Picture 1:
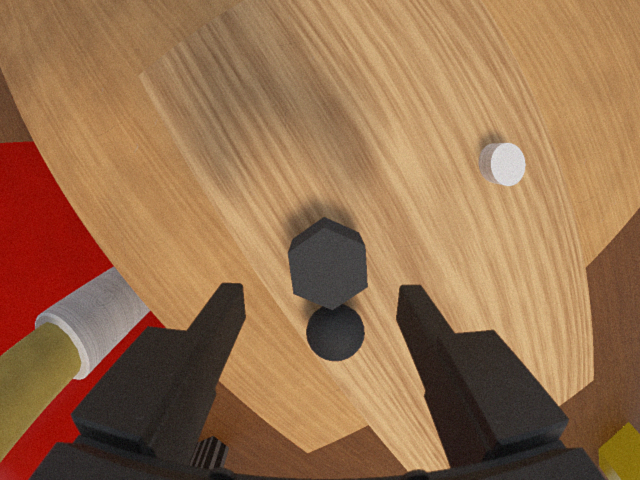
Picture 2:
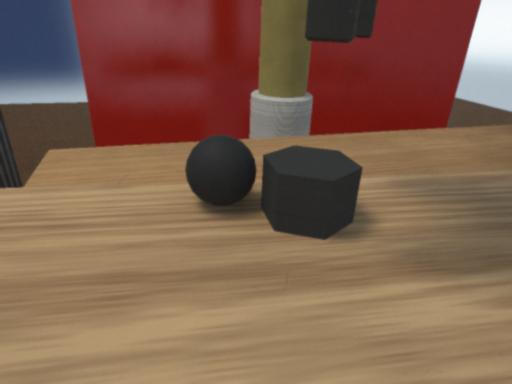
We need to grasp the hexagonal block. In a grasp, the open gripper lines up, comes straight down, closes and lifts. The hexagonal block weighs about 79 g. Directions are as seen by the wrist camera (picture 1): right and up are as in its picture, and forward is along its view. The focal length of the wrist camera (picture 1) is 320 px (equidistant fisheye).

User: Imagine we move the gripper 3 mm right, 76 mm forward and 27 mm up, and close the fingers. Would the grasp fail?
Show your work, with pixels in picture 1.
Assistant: Open fingertips: (274, 242) and (376, 243)
Their height above the table: 25 mm
Way in: clear.
The fingers overlap it by 13 mm from their tips.
Width at the pads: 52 mm
Once gripped, the pads press on it head-on.
Weight: about 79 g
Center of mass: (328, 261), 16 mm horizontally from the middle of where it's gripped
The pads can hold that.
Answer: No.

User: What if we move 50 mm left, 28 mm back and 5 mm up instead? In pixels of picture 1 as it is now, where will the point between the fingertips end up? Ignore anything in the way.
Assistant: (195, 301)

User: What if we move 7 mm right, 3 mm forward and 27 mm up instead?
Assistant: (335, 244)
